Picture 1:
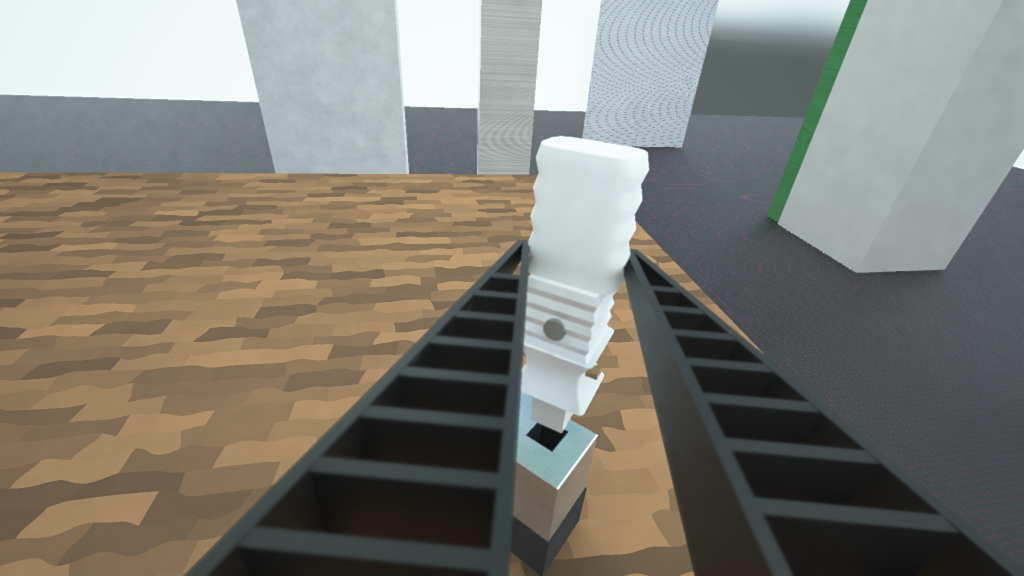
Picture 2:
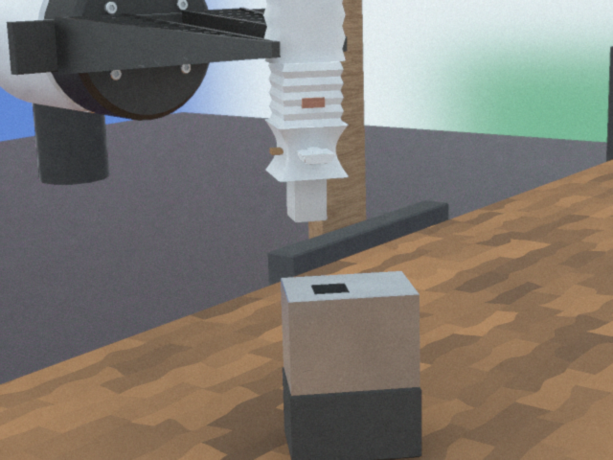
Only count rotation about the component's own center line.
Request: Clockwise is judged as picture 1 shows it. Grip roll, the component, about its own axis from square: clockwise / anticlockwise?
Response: clockwise

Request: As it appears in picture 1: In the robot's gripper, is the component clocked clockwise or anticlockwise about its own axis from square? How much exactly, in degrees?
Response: clockwise, 24 degrees
